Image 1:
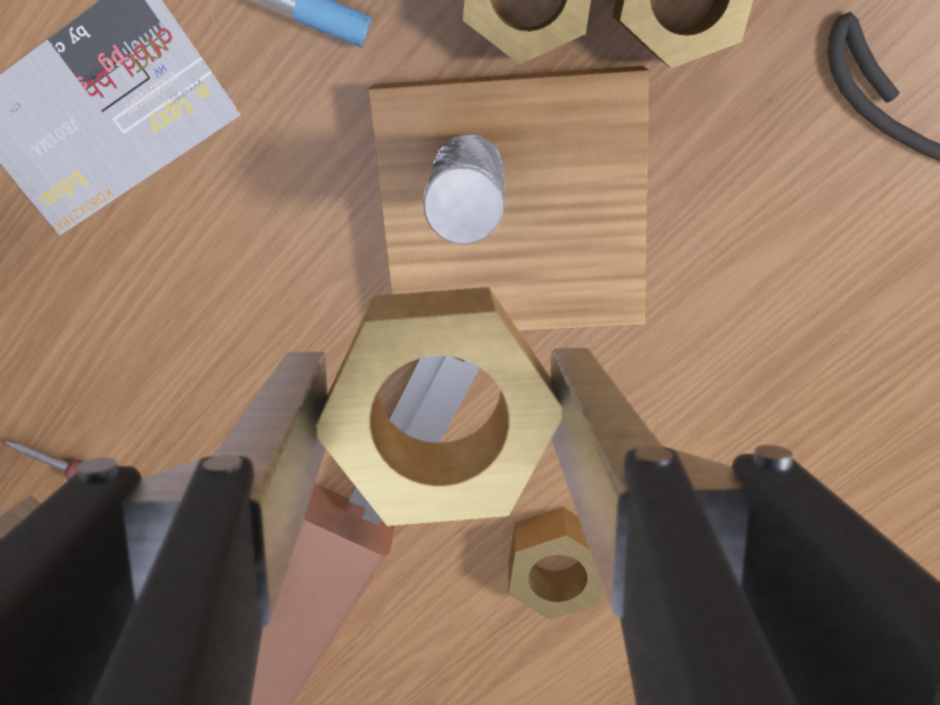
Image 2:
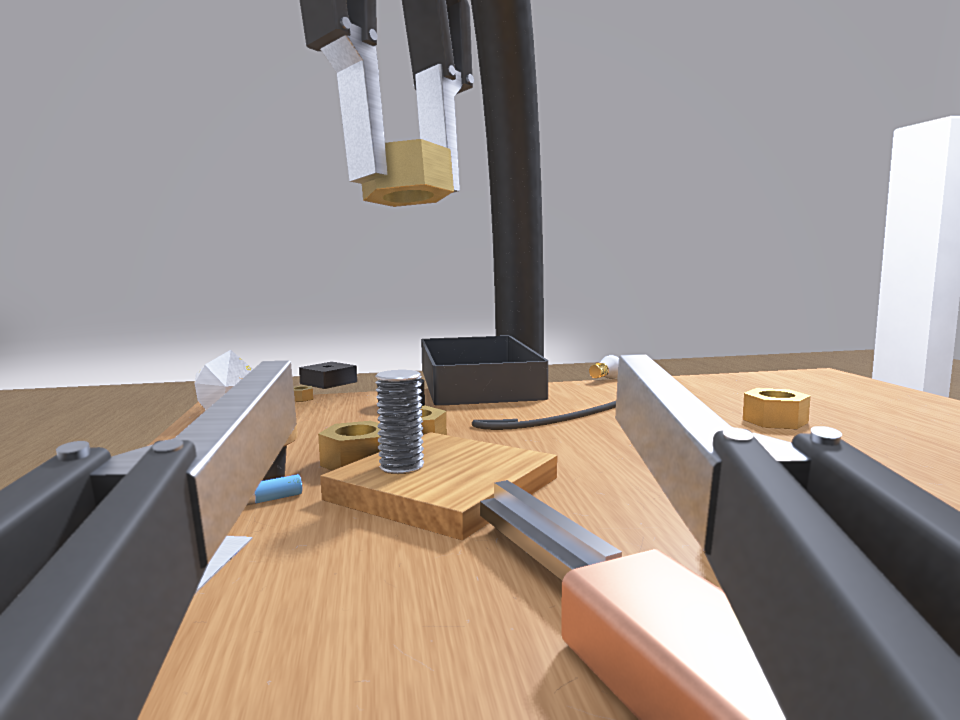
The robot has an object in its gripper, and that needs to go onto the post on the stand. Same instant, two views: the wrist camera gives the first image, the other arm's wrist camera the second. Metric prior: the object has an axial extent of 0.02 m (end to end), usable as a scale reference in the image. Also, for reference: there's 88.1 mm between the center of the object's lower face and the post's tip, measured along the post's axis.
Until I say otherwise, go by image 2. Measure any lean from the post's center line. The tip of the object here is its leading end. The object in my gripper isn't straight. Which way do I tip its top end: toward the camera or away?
Toward the camera.
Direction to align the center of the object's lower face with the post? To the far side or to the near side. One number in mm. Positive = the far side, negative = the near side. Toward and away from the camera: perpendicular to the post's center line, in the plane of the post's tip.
10
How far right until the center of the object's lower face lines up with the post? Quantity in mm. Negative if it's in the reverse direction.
-8
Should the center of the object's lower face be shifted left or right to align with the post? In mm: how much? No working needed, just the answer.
left, 8 mm
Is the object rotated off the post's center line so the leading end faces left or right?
right
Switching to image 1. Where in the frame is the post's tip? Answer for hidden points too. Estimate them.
[463, 206]
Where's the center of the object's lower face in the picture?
[439, 385]
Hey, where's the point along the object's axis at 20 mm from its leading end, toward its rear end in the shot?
[439, 421]
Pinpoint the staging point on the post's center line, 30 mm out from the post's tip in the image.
[458, 237]
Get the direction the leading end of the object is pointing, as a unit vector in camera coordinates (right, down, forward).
[-0.04, -0.29, 0.96]
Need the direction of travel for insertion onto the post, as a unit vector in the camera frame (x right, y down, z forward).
[0.03, -0.42, 0.91]
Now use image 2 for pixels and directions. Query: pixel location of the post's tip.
[398, 373]
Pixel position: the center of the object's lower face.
[408, 196]
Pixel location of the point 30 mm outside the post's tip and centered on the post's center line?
[395, 315]
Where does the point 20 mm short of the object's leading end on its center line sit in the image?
[404, 154]
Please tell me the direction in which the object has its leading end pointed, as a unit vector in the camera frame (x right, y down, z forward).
[0.08, 1.00, 0.03]
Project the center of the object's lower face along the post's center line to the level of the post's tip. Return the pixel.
[414, 376]
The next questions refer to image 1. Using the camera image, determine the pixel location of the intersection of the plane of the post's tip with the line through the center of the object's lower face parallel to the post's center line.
[458, 249]
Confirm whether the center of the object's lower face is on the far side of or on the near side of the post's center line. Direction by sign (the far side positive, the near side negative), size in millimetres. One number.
13
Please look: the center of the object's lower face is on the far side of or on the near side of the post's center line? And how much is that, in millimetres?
far side, 13 mm
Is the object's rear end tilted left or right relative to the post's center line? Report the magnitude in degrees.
right, 3 degrees
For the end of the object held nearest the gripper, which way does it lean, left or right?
right
